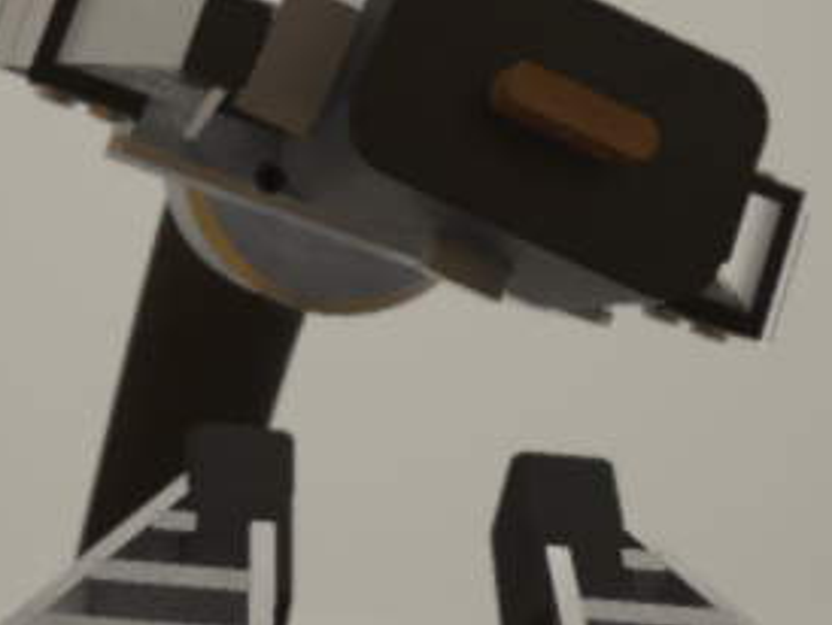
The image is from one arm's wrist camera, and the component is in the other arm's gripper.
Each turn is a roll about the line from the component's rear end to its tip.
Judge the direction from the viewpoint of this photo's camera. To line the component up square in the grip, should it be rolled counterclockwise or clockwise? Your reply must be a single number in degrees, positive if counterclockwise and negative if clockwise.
5

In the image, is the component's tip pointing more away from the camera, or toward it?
toward
